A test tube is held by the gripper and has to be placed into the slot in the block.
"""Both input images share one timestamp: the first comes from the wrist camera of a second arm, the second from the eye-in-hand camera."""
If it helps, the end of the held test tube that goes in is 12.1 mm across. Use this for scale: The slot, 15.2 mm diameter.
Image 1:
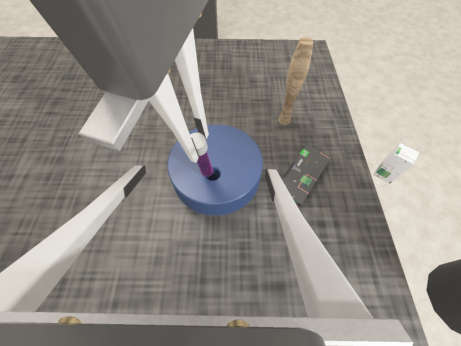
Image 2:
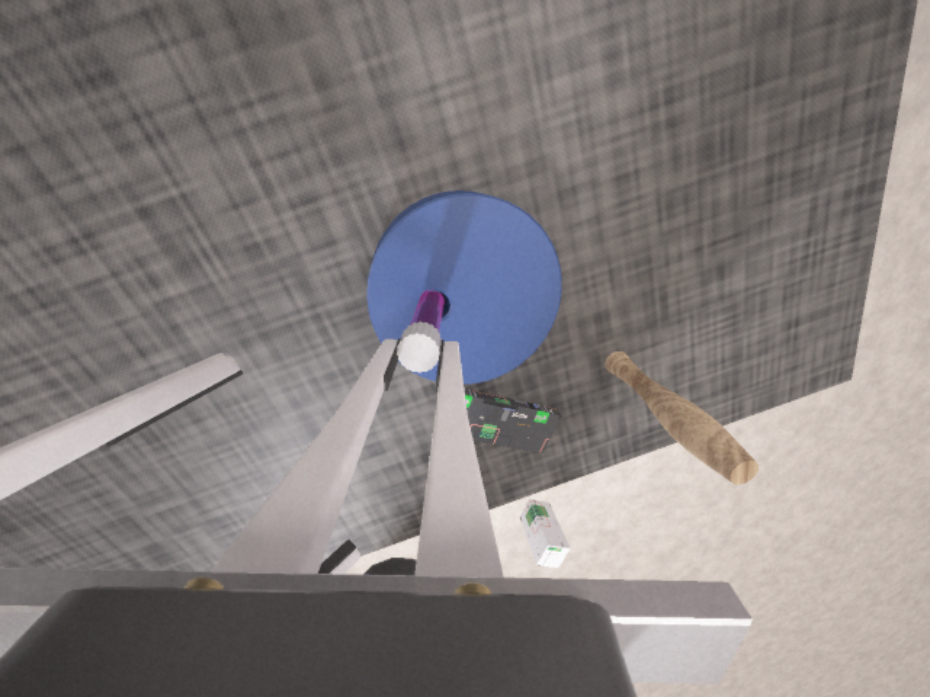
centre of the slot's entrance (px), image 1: [212, 173]
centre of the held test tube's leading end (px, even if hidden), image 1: [207, 171]
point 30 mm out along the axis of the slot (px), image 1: [210, 157]
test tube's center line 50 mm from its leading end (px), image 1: [198, 148]
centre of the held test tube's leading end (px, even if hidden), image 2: [431, 300]
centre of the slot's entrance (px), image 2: [435, 306]
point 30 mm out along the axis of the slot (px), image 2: [442, 327]
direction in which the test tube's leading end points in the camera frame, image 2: [0.00, -0.41, 0.91]
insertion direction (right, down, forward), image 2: [-0.16, -0.41, 0.90]
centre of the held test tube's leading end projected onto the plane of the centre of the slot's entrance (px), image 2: [431, 297]
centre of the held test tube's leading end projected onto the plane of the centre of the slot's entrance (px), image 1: [207, 174]

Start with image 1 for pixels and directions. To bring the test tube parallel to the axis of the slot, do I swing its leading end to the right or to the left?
left

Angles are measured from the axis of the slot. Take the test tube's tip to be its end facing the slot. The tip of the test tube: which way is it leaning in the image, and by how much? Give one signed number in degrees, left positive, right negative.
-4°

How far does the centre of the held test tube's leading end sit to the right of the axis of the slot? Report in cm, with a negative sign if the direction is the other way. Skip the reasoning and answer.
-0.53

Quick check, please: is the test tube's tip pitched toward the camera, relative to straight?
No

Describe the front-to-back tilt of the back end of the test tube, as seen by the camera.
Leaning toward the camera

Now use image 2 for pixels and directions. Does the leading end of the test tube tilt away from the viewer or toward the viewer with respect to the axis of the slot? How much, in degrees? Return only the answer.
away, 3 degrees
